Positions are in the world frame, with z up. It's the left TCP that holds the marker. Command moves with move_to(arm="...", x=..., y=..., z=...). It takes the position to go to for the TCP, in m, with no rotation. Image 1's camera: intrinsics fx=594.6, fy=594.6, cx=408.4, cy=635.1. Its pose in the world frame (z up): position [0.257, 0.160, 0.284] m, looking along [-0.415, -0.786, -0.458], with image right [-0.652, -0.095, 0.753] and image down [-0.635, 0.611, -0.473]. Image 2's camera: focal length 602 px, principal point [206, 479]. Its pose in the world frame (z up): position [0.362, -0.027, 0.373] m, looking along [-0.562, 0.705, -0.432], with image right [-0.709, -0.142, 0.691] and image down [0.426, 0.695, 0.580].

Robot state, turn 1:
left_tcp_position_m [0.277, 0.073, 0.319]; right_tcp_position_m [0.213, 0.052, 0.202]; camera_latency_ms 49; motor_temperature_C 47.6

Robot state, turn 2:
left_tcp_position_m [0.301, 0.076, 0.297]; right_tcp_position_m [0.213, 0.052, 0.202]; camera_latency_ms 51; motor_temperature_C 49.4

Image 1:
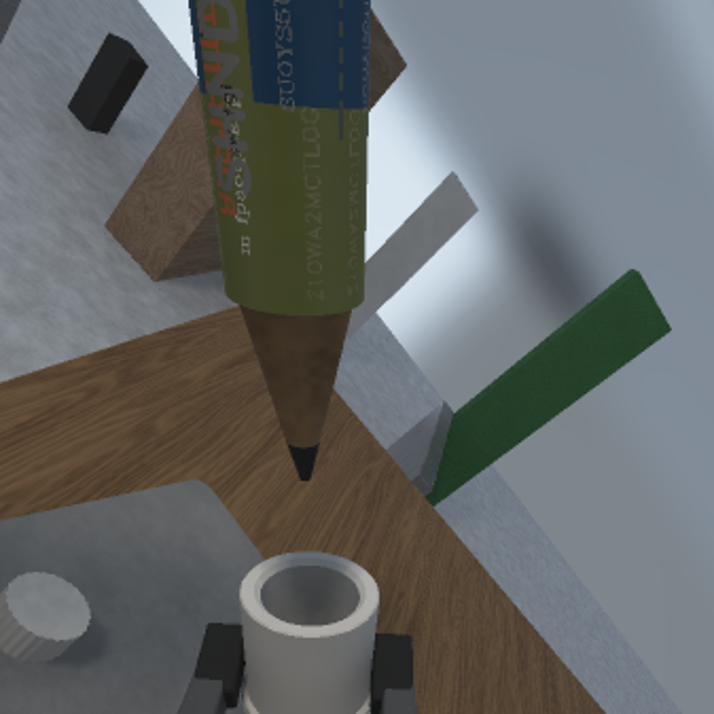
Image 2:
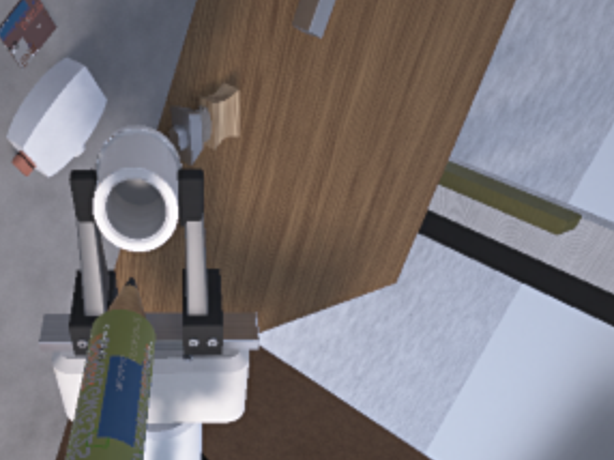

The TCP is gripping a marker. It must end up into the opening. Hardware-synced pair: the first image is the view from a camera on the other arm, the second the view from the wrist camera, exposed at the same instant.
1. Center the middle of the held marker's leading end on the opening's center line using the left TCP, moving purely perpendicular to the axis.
move_to(arm="left", x=0.302, y=0.068, z=0.297)

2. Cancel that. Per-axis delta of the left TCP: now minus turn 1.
[0.024, 0.003, -0.022]

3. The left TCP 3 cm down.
move_to(arm="left", x=0.301, y=0.076, z=0.267)

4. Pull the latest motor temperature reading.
49.4 C
